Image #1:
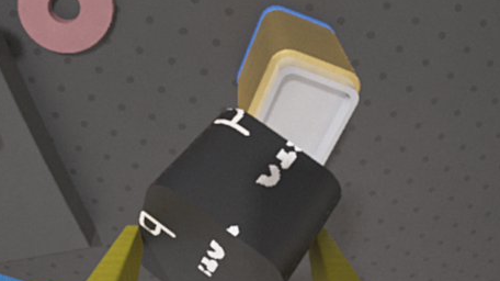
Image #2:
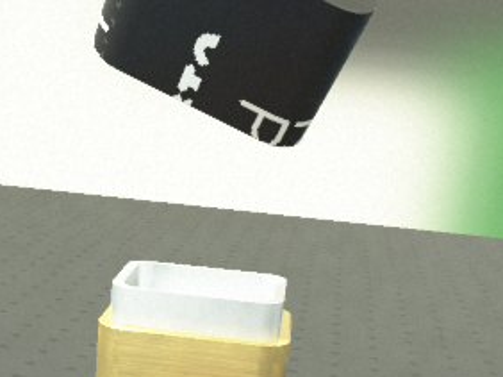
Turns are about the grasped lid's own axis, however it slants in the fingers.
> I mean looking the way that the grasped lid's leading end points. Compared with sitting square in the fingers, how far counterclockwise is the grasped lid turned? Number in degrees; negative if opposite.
-17
